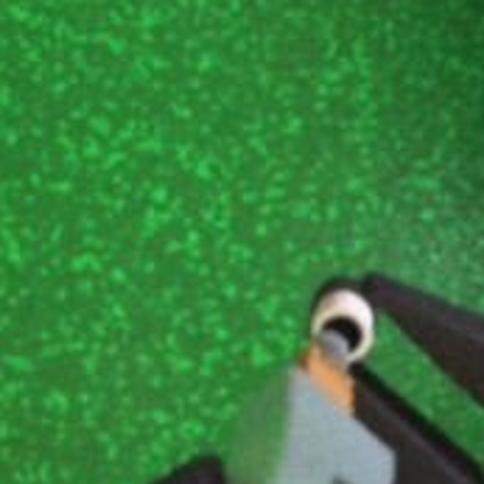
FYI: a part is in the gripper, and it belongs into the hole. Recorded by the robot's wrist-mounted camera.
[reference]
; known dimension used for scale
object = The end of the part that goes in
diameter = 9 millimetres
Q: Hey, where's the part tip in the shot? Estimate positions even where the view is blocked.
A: (326, 349)
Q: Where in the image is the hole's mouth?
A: (341, 335)
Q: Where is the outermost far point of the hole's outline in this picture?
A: (338, 355)
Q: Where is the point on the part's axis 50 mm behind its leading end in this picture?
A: (312, 473)
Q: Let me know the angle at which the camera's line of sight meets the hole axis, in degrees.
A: 19°
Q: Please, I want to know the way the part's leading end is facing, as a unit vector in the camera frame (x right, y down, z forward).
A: [0.00, -0.02, 1.00]
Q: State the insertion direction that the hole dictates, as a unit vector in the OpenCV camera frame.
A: [0.01, 0.01, 1.00]
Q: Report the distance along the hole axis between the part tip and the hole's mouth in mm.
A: 3.5 mm
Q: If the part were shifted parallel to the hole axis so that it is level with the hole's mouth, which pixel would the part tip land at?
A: (326, 344)
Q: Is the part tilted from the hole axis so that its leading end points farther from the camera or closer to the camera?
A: closer
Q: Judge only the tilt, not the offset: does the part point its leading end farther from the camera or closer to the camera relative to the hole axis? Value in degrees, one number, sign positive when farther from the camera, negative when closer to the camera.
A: -2
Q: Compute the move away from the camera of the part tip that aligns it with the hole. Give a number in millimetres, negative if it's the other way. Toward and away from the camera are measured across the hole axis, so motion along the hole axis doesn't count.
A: -2.5
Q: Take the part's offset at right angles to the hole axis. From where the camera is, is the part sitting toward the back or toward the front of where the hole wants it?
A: back
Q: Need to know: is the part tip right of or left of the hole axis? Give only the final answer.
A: left
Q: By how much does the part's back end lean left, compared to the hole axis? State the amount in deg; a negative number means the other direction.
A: -1
